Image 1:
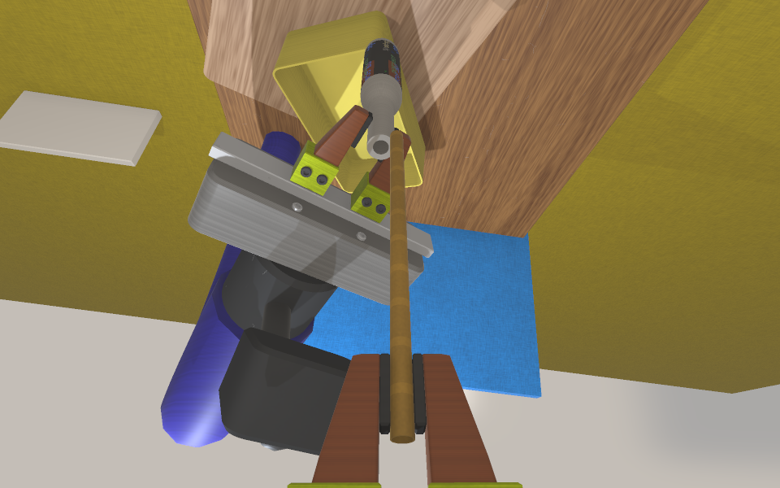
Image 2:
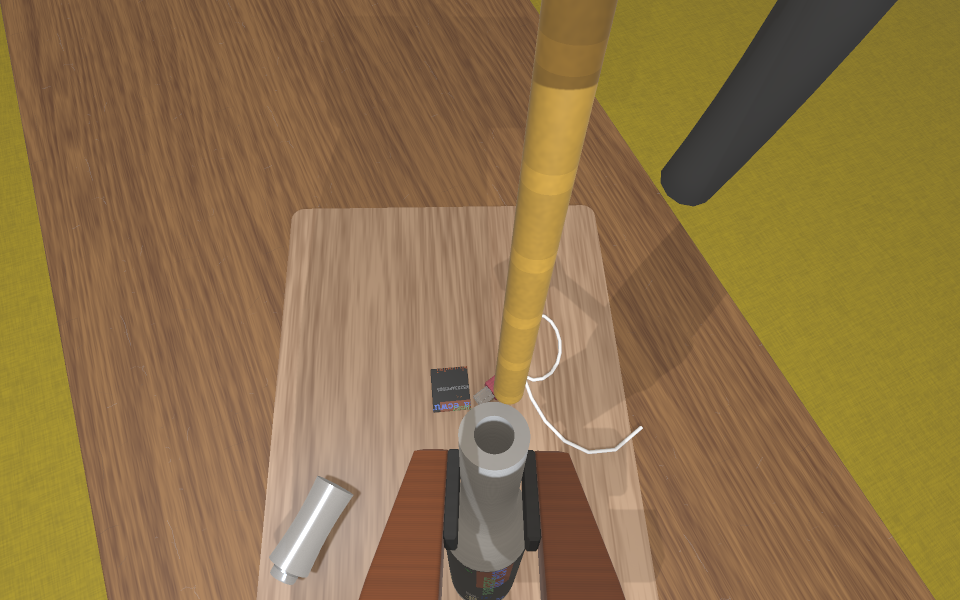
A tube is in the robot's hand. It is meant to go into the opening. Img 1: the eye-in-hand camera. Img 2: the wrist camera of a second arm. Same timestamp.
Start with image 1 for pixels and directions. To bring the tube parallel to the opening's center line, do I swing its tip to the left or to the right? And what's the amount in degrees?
Left, 1°
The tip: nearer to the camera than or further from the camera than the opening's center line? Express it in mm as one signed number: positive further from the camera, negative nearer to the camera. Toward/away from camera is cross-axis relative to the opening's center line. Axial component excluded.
-5
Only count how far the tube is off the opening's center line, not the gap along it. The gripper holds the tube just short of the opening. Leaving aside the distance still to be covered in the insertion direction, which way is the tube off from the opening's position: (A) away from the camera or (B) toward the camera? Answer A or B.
B
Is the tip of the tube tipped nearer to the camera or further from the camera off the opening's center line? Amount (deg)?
Nearer, 3°
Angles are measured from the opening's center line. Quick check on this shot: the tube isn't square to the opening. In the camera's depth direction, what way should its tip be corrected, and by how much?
Away from the camera, 3°
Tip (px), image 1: (396, 135)
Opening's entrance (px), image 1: (380, 147)
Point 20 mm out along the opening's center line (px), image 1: (380, 174)
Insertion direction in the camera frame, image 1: [-0.01, -0.69, 0.72]
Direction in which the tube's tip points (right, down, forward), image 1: [0.00, -0.73, 0.68]
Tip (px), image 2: (508, 390)
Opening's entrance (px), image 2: (494, 434)
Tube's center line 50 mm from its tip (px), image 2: (551, 150)
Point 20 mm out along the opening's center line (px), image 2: (499, 371)
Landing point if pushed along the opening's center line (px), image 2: (508, 391)
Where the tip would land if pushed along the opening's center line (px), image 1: (396, 135)
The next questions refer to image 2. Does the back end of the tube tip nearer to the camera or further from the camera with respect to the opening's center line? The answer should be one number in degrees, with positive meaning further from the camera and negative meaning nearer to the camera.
-3
